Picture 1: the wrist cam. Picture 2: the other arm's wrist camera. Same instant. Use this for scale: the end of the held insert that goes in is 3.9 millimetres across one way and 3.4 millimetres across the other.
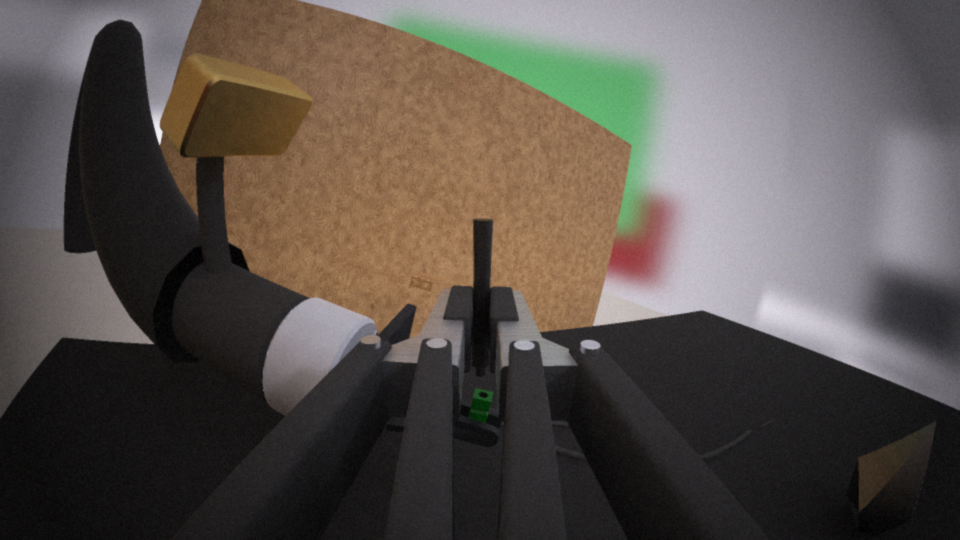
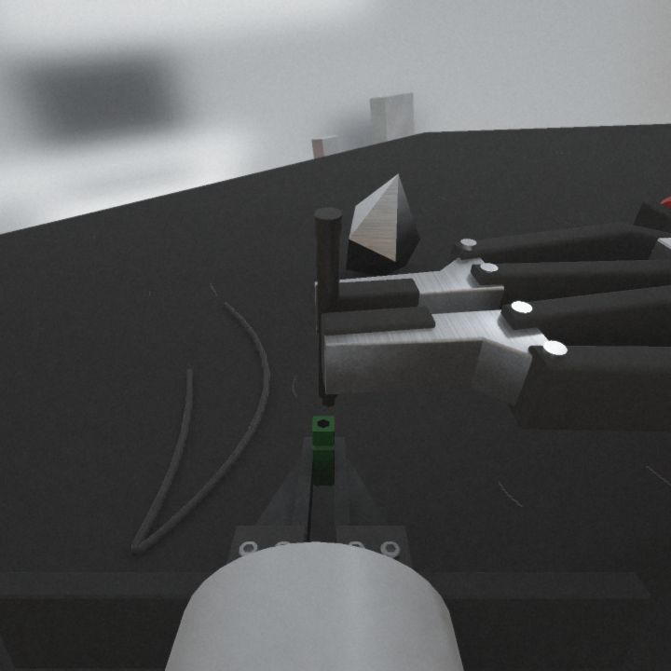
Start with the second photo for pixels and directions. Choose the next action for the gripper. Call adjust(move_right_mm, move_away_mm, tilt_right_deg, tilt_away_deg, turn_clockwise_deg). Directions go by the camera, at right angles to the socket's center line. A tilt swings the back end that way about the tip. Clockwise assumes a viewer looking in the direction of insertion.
adjust(-1.7, 3.1, 0, 9, -9)
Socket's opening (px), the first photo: (483, 394)
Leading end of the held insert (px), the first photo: (479, 374)
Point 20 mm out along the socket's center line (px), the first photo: (493, 351)
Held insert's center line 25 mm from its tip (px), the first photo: (481, 312)
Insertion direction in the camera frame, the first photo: [-0.18, 0.94, 0.28]
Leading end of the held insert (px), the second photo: (328, 402)
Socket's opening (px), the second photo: (323, 423)
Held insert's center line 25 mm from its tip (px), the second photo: (328, 333)
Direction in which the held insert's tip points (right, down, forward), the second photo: [-0.01, 0.79, 0.61]
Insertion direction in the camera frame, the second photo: [0.00, 0.88, 0.48]
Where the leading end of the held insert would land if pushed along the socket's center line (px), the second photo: (329, 430)
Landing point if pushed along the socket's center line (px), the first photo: (475, 395)
